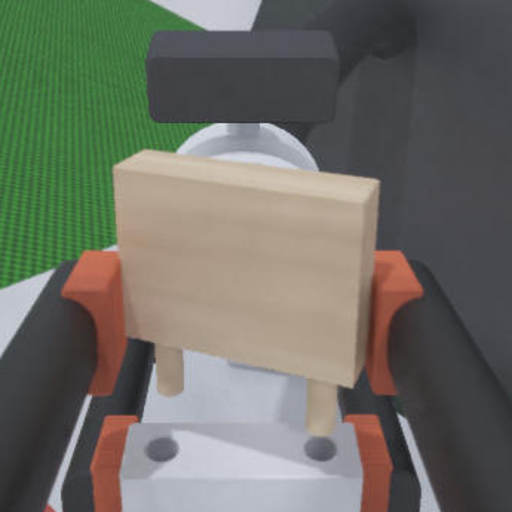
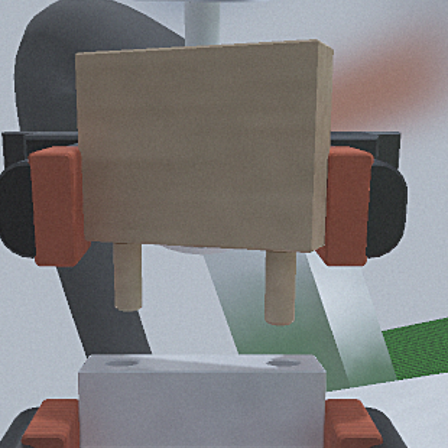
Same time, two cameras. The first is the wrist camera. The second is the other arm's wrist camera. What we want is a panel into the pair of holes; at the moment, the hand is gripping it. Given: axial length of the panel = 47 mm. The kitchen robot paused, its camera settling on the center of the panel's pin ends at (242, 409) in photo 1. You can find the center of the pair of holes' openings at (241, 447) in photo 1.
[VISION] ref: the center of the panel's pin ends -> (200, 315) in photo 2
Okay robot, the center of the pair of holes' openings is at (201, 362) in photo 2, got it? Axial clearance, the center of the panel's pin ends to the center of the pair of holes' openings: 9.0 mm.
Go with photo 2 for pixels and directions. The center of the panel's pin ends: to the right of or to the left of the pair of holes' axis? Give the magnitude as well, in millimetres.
0.2 mm left
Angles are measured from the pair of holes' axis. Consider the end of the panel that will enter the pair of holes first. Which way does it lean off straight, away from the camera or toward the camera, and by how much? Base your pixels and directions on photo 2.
Away from the camera, 4.1°
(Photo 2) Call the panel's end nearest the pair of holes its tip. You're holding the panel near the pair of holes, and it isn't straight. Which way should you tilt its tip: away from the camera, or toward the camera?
toward
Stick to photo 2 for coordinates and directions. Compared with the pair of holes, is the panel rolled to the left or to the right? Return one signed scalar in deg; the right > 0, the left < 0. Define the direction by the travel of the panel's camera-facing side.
-22.5
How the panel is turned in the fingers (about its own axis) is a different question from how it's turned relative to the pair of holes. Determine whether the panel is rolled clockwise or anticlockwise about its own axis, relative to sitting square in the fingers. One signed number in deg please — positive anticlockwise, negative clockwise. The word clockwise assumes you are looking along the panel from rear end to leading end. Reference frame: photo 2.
-22.5
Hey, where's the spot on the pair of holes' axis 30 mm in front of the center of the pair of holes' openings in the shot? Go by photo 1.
(241, 316)
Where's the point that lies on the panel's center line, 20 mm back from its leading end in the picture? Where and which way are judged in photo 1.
(242, 315)
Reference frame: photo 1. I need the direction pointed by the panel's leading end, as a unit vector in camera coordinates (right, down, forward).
[-0.01, 0.95, 0.33]
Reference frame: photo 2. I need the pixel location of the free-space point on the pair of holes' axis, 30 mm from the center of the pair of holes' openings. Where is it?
(201, 202)
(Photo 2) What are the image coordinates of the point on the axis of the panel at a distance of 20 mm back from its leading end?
(200, 208)
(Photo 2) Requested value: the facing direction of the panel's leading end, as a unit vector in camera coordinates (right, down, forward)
[0.00, 0.98, 0.22]
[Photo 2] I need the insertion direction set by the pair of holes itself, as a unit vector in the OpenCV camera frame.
[0.00, 0.99, 0.15]
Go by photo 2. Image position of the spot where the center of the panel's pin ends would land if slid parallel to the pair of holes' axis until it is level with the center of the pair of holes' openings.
(200, 362)
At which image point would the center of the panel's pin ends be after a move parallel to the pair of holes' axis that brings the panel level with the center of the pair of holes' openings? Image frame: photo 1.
(242, 446)
